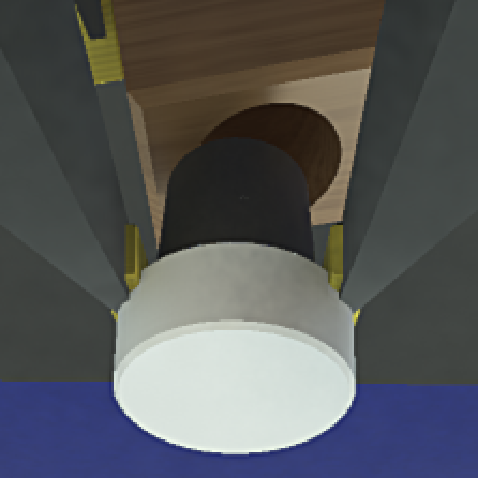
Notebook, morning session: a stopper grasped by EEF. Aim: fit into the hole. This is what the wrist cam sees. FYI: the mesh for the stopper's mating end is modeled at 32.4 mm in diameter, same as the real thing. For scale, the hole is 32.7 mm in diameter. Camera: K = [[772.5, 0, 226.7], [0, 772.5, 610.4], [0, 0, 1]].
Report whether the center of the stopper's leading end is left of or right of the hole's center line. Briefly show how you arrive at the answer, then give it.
Leading end at [237, 197], hole at [264, 171]
Gap along the axis ≈ 7.7 mm
Pushed straight in, it lands at [231, 167]
Its miss has a component of 32.3 px left
Scale that way ≈ 4.84 px/mm
Offset = 32.3 / 4.84 = 6.7 mm
Final answer: left
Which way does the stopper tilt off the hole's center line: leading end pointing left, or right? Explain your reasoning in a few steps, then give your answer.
Leading end at [237, 197]
30 mm back along its center line: [235, 324]
If it were straight, that would be at [262, 324]
The difference has a component of 26.5 px left
At about 5.14 px/mm, that's 26.5 / 5.14 = 5.2 mm
Its rear end leans asin(5.2 / 30) = 10° that way, so its leading end points right
Final answer: right
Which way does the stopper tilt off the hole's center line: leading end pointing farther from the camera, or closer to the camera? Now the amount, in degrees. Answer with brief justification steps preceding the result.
If it were straight, the stopper would be seen about 49° from end-on
It's seen about 46° from end-on
Its rear end leans 49 - 46 = 3° closer to the camera, so its leading end points farther from the camera
Final answer: 3 degrees farther
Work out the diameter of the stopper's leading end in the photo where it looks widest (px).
141
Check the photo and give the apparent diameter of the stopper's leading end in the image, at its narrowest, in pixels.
110
